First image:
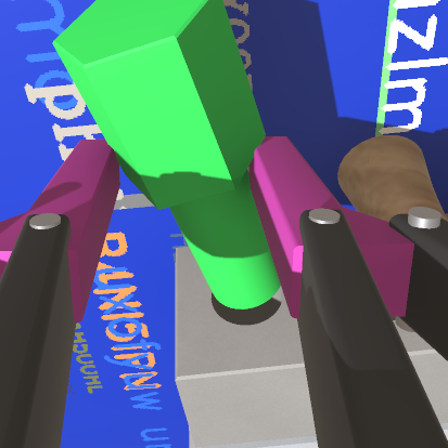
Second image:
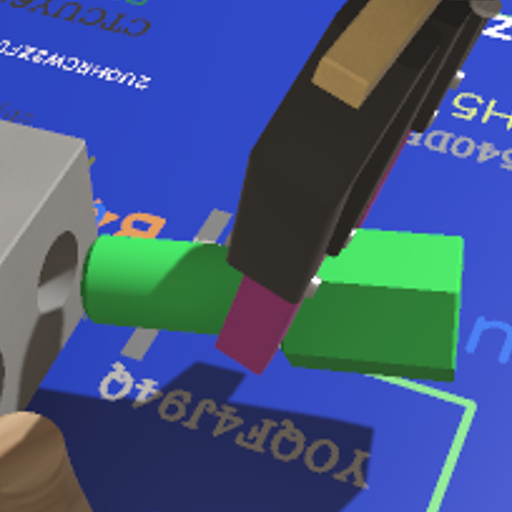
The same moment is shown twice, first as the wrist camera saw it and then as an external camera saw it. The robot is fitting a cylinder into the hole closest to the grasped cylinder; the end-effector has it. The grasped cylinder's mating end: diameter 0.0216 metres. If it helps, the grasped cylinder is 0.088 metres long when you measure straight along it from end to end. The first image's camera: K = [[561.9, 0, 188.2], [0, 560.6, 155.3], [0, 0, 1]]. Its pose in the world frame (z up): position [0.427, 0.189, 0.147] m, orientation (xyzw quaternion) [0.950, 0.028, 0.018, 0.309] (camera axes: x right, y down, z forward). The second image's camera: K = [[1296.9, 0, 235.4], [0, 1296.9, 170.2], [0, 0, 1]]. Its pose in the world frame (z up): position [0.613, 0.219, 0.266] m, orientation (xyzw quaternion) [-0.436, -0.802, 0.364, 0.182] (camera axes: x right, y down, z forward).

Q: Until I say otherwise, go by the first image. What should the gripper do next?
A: Tilt the cylinder's back end 10° to the right and 3° away from the viewer, pivoting on its tip. Move the cylinder 1.2 mm to the left and 3.3 mm away from the viewer. Then guide it straight in.
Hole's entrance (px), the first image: [246, 295]
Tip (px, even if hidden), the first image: [248, 280]
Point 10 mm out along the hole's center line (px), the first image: [243, 273]
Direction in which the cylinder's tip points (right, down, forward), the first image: [0.32, 0.73, 0.60]
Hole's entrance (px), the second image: [58, 274]
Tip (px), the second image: [92, 278]
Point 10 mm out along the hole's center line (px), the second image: [94, 283]
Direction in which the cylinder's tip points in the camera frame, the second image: [-0.98, -0.07, 0.19]
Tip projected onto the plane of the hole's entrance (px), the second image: [54, 268]
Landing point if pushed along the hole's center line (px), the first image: [251, 303]

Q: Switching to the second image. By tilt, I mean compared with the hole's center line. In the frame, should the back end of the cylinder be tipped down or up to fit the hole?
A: down

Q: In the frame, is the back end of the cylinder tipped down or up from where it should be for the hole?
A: up
